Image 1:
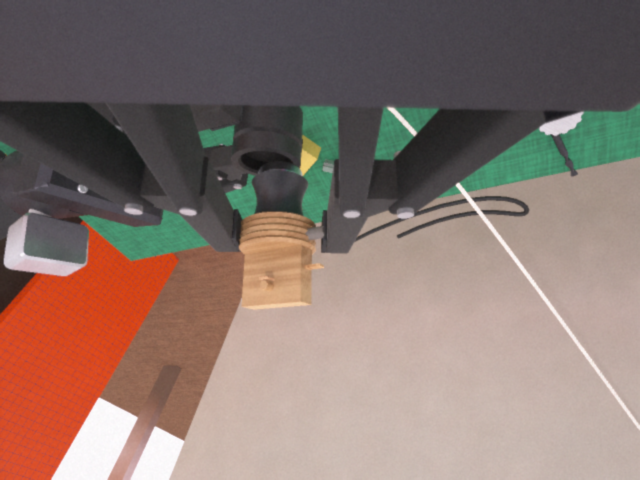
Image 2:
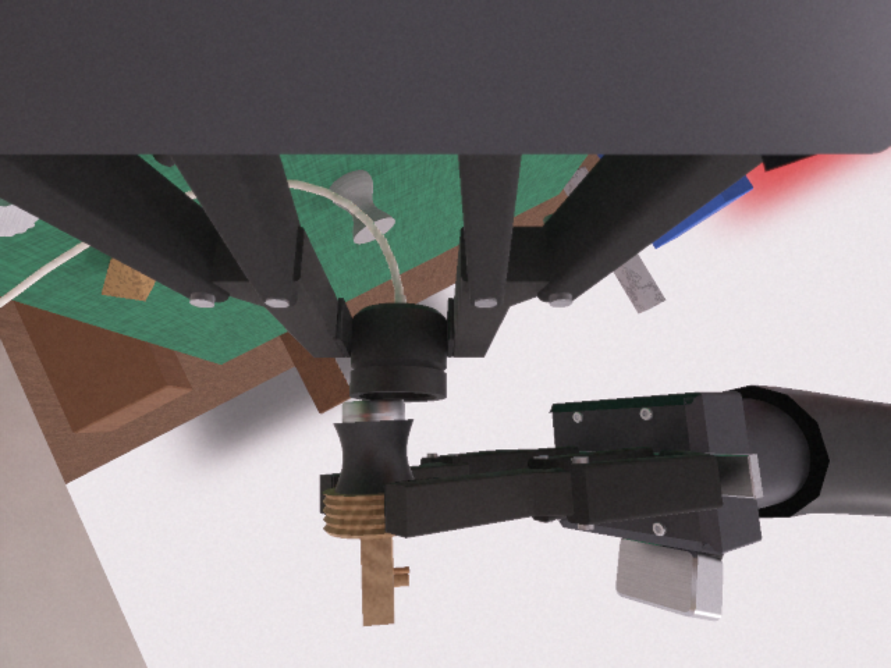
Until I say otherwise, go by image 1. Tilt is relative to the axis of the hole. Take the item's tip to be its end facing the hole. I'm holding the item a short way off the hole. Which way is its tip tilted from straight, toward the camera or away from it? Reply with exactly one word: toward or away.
away
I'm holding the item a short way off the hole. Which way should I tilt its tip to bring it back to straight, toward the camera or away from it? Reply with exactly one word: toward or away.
toward
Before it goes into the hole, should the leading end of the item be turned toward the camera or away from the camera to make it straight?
toward
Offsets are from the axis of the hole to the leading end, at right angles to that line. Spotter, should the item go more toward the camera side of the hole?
Yes
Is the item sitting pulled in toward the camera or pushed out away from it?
Pushed out away from the camera, 4.6 mm.
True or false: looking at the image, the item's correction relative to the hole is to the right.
False
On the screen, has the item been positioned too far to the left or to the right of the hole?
It has been positioned too far to the right.
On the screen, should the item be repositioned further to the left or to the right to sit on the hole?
It should be repositioned further to the left.
